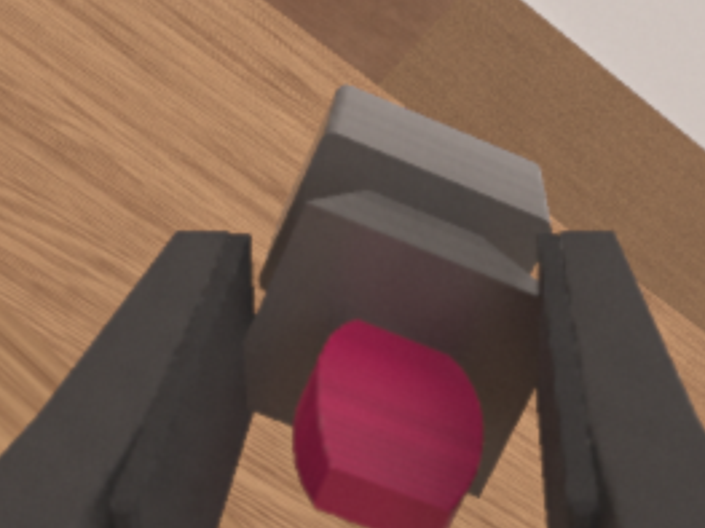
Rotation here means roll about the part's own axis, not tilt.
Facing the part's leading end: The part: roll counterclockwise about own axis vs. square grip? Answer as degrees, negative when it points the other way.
24

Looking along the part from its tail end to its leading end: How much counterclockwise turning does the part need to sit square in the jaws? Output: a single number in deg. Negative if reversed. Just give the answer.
24
